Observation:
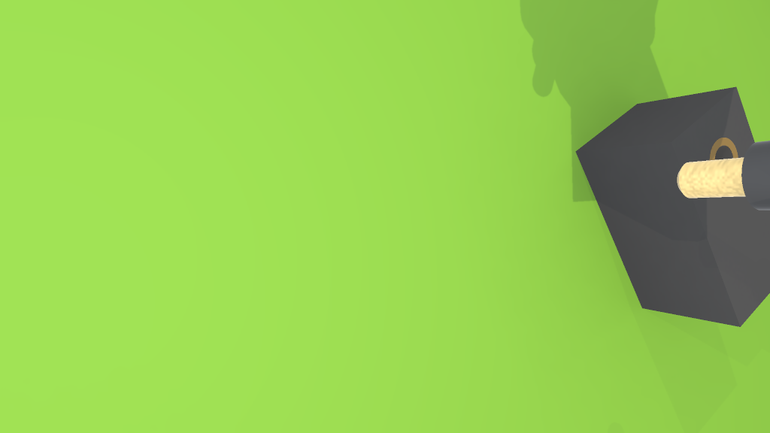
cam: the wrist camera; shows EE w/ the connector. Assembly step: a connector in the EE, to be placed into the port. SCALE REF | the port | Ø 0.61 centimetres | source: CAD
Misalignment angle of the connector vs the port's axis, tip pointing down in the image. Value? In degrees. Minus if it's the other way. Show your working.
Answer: Tip at [684, 180]
10 mm back along its center line: [752, 176]
If it were straight, that would be at [750, 178]
The difference has a component of 1.7 px up in the image
At about 7.19 px/mm, that's 1.7 / 7.19 = 0.2 mm
Its rear end leans asin(0.2 / 10) = 1° that way, so its tip points down in the image
Answer: 1

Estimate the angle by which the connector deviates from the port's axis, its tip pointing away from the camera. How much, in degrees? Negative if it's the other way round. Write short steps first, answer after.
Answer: Tip at [684, 180]
10 mm back along its center line: [752, 176]
If it were straight, that would be at [750, 178]
The difference has a component of 2.0 px away from the camera
At about 4.26 px/mm, that's 2.0 / 4.26 = 0.5 mm
Its rear end leans asin(0.5 / 10) = 3° that way, so its tip points towards the camera
Answer: -3

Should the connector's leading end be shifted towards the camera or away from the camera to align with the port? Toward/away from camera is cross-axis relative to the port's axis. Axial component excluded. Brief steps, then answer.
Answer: Tip at [684, 180], port at [724, 160]
Gap along the axis ≈ 13.4 mm
Pushed straight in, it lands at [613, 182]
Its miss has a component of 110.2 px towards the camera
Scale that way ≈ 3.51 px/mm
Offset = 110.2 / 3.51 = 31.4 mm
Answer: away

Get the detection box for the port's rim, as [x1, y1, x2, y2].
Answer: [714, 145, 733, 175]

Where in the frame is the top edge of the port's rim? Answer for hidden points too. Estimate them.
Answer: [723, 145]

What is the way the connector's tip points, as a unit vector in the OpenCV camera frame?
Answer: [-0.51, 0.00, 0.86]

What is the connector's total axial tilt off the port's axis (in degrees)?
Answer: 3°
